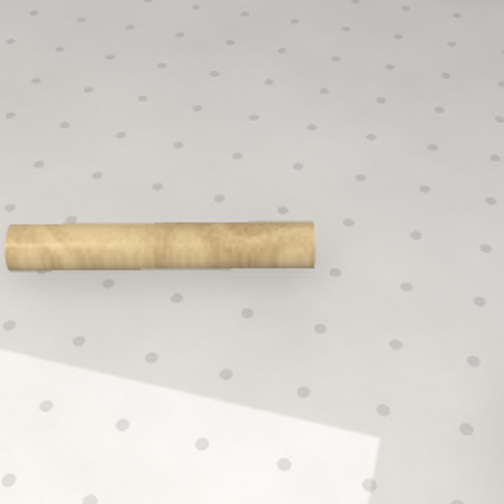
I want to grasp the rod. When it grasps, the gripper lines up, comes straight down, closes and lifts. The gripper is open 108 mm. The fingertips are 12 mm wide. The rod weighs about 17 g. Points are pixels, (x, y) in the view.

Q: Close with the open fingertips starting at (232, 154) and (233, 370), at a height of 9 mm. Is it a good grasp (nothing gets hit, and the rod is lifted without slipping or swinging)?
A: Yes.
